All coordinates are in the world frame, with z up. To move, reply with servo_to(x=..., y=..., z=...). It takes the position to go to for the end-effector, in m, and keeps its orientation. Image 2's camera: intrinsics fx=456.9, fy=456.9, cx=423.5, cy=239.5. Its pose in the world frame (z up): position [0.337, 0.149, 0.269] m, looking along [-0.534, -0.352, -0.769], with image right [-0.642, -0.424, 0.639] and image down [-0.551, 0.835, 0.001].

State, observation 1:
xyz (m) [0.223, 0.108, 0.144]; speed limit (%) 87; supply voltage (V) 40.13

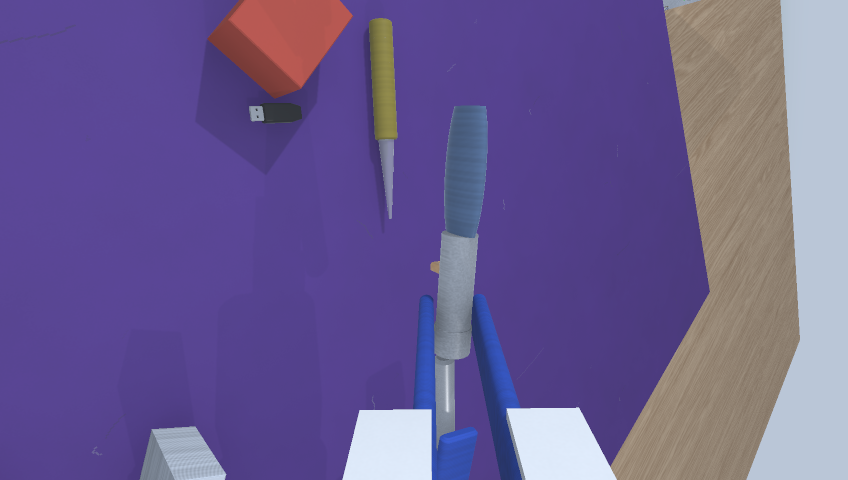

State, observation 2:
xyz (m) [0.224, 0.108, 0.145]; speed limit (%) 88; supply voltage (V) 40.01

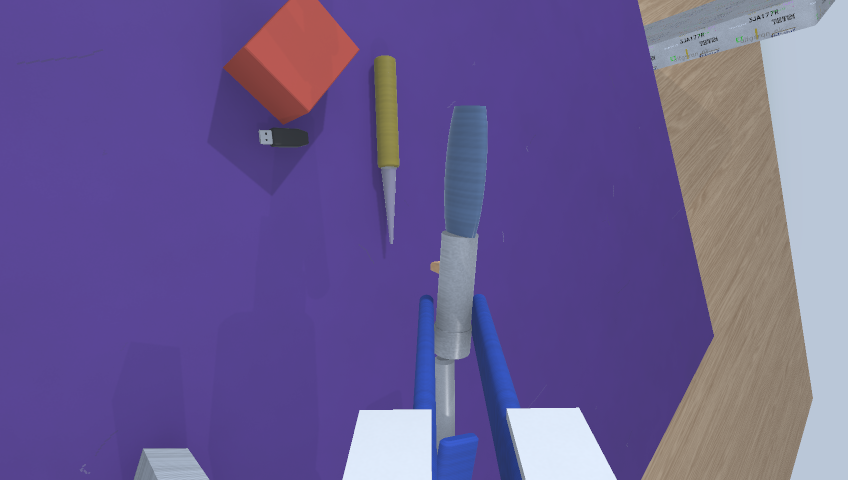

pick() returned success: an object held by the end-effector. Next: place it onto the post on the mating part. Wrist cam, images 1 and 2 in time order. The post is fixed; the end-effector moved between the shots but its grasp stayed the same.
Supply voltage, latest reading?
40.01 V
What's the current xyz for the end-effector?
[0.224, 0.108, 0.145]
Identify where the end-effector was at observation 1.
[0.223, 0.108, 0.144]
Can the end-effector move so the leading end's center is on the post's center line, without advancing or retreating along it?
servo_to(x=0.225, y=0.109, z=0.142)
